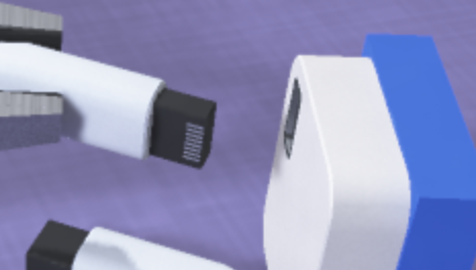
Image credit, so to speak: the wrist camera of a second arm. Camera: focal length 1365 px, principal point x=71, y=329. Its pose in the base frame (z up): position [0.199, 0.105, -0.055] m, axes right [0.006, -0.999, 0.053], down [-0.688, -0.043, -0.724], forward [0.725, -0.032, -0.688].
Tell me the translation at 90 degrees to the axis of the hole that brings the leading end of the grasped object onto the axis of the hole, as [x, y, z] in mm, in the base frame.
[11.1, 0.2, -2.5]

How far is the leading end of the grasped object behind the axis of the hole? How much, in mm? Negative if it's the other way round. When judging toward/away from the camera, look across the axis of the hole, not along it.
-10.5

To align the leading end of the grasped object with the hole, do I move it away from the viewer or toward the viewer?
Away

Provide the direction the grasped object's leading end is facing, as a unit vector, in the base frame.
[-0.38, -0.93, 0.00]

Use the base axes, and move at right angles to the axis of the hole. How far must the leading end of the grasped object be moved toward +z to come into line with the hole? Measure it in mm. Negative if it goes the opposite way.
-2.5

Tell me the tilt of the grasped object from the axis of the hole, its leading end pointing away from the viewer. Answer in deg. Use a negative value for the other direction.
-19

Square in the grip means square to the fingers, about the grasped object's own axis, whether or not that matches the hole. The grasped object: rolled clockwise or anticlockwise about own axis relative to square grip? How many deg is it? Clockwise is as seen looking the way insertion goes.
Anticlockwise, 9 degrees

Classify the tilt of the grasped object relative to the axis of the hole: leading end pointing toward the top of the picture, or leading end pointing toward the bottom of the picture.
Down

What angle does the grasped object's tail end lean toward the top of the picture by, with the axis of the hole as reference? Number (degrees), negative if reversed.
13
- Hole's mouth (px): x=292, y=118
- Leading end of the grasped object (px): x=209, y=136
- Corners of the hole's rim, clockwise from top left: x=295, y=80, x=300, y=99, x=289, y=156, x=284, y=136
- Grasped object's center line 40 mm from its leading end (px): x=29, y=85
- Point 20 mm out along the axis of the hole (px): x=198, y=114
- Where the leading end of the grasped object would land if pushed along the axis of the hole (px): x=301, y=139
